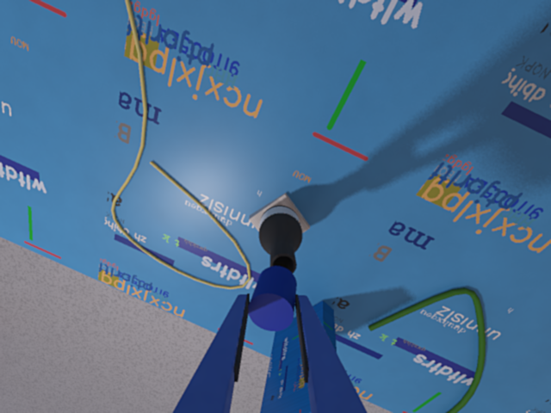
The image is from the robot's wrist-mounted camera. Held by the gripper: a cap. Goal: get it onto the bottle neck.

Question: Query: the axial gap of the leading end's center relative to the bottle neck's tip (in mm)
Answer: 10.5 mm
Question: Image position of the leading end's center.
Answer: (277, 282)
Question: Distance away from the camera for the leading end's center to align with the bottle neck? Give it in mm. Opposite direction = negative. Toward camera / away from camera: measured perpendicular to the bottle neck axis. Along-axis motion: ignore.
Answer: -3.8
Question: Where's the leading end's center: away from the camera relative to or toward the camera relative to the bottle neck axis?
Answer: Away
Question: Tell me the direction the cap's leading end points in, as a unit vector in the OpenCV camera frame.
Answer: [0.15, -0.32, 0.94]
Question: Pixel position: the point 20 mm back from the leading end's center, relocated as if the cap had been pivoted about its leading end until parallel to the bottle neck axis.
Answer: (278, 308)
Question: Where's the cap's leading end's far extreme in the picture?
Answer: (278, 298)
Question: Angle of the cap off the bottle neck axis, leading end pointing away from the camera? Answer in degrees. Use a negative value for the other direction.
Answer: -1
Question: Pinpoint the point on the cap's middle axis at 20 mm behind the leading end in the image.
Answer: (271, 309)
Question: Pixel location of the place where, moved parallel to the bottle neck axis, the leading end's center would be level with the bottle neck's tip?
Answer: (277, 272)
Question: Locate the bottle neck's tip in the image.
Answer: (283, 265)
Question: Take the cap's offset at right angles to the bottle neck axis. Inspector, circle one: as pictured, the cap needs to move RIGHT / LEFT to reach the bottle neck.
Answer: Right
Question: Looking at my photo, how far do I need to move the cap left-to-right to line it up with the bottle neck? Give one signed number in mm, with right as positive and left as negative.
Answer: +3.9 mm
